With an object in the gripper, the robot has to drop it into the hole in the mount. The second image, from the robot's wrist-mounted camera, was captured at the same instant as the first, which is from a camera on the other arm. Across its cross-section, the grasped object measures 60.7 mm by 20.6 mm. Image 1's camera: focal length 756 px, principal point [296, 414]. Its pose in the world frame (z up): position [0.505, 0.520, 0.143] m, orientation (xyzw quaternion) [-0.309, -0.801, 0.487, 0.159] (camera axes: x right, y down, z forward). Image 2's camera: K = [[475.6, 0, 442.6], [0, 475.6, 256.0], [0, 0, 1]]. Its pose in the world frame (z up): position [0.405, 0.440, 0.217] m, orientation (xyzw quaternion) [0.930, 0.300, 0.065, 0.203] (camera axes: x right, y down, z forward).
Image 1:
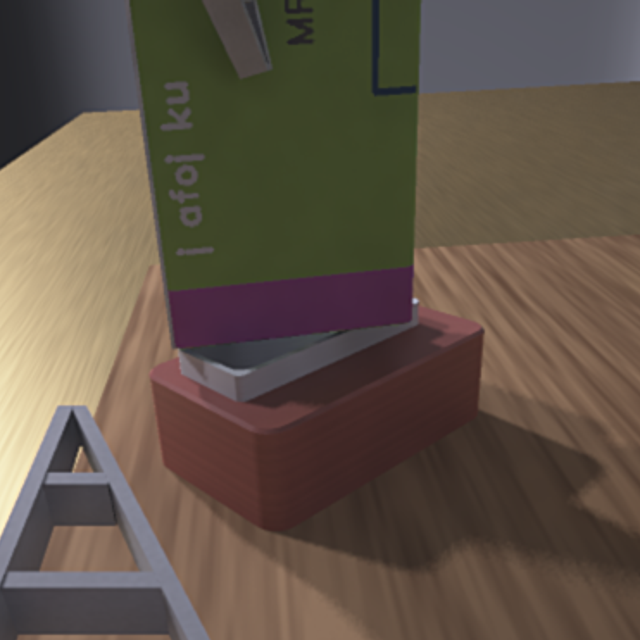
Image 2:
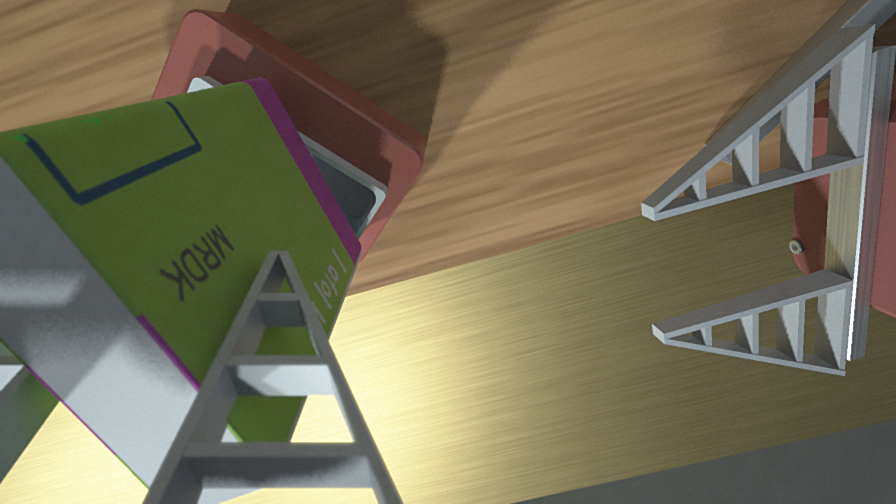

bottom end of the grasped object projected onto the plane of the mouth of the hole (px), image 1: [289, 328]
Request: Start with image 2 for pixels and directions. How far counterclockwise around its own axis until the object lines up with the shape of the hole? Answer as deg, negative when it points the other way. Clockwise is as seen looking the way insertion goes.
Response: 33
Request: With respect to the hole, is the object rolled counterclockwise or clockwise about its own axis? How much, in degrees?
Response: 33° clockwise
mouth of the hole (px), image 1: [305, 323]
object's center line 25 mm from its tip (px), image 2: [263, 208]
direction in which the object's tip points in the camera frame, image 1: [0.05, 0.88, 0.48]
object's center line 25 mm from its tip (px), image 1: [284, 224]
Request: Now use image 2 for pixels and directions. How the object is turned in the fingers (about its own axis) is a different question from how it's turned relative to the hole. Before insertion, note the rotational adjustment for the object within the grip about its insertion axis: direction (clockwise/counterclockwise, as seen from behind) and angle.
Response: Clockwise, 24°
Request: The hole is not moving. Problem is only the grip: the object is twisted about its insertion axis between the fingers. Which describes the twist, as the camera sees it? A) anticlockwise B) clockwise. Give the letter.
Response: A
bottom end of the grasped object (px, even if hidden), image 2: [290, 182]
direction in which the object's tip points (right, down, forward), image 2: [0.00, -0.42, 0.91]
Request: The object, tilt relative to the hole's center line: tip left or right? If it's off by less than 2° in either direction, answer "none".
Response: none
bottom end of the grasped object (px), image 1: [289, 321]
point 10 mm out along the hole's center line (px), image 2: [267, 179]
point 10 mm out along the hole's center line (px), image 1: [303, 286]
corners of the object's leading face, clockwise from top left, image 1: [169, 321], [391, 297], [414, 322], [172, 350]
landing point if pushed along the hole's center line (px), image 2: [292, 180]
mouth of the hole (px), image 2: [278, 171]
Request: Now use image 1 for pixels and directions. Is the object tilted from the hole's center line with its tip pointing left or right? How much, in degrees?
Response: 0°
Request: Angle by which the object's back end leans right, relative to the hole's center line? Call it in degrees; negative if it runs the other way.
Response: 0
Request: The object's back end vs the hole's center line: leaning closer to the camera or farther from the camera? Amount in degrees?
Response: 0°
